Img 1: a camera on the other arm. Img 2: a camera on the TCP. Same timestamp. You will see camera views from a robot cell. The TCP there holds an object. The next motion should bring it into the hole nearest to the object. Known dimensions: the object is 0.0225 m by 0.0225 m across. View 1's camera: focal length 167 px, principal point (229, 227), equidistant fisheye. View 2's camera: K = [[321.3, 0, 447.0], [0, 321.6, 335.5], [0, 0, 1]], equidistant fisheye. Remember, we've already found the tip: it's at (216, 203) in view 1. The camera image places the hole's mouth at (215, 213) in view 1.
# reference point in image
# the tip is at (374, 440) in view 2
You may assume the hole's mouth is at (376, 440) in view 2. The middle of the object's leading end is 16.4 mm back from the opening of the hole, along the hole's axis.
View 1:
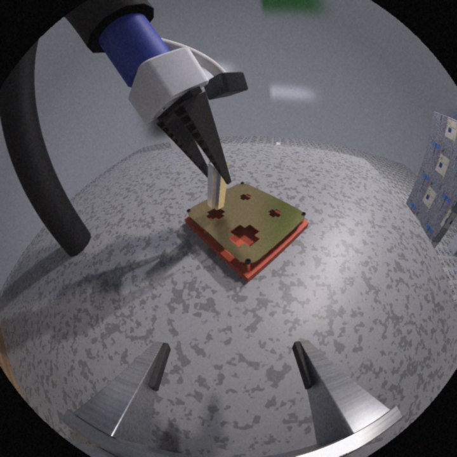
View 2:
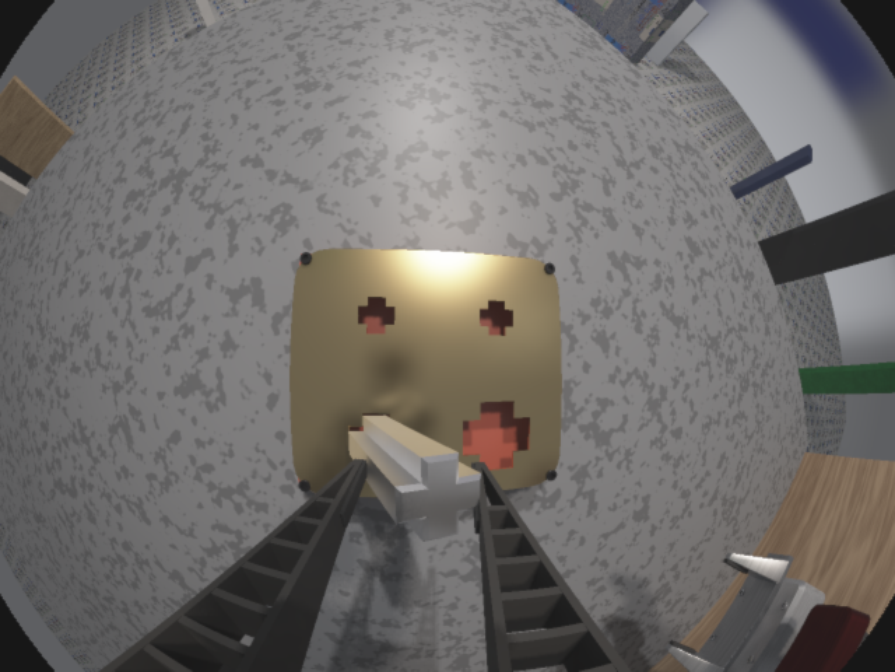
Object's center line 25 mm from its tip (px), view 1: (216, 190)
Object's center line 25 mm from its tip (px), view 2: (390, 455)
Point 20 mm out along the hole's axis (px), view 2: (373, 450)
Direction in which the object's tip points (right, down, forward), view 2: [-0.44, 0.09, 0.89]
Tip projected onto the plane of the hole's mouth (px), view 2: (376, 433)
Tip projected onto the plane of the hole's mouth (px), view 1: (217, 212)
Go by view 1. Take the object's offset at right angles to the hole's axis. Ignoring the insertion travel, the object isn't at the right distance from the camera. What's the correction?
Bring it closer to the camera.
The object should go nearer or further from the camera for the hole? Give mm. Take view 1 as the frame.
Nearer, 1.7 mm.
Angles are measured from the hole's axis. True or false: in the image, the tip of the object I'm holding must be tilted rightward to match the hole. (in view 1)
True
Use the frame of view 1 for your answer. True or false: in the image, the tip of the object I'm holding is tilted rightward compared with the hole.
False
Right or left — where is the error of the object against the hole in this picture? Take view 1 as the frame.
Right
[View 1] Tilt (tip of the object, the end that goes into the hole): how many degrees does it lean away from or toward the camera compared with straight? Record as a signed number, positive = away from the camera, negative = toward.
14°
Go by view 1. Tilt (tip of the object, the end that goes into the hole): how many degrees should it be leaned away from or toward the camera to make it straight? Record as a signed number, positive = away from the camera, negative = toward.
-14°
